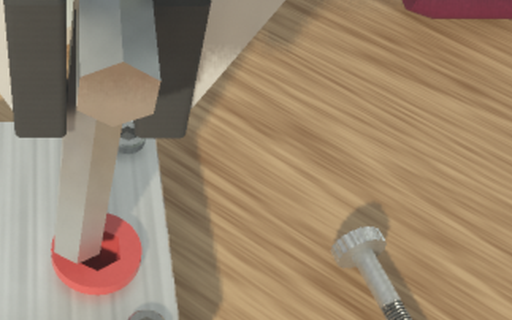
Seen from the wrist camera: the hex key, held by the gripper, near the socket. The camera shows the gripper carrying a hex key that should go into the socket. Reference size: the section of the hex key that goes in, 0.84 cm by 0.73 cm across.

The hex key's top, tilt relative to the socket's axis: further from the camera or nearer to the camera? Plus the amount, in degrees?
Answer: 0.5 degrees further
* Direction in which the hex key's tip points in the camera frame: [-0.07, 0.58, 0.81]
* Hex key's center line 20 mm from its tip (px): [86, 165]
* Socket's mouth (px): [96, 248]
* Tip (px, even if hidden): [76, 243]

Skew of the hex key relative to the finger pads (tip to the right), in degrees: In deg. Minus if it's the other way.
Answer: -3.5

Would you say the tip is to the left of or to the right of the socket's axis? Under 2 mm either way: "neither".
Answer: Left

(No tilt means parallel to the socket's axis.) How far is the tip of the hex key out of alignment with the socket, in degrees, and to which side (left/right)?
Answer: 3.5 degrees, left

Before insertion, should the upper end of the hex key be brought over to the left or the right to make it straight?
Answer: left
